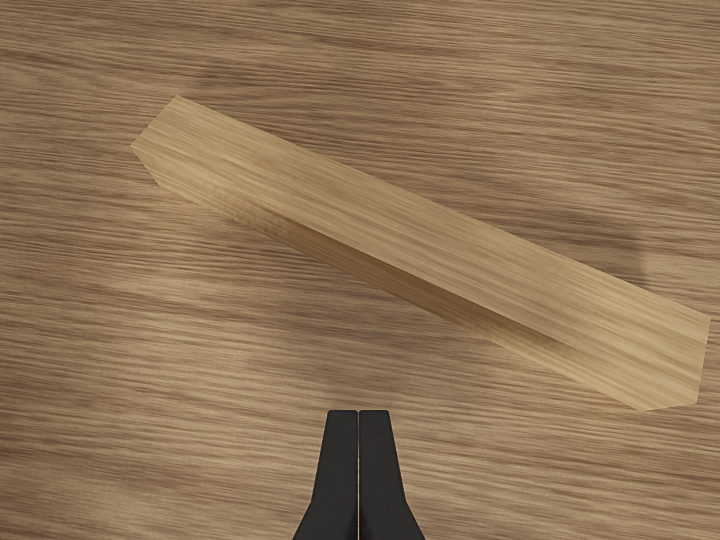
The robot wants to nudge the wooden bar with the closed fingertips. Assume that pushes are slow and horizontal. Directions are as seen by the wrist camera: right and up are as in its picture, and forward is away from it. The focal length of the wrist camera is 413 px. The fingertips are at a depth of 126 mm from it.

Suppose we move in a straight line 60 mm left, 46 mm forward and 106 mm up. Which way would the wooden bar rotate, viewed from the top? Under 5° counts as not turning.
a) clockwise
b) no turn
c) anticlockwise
a

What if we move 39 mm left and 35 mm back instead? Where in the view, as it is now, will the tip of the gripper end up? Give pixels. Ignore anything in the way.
[182, 497]

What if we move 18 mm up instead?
[358, 375]
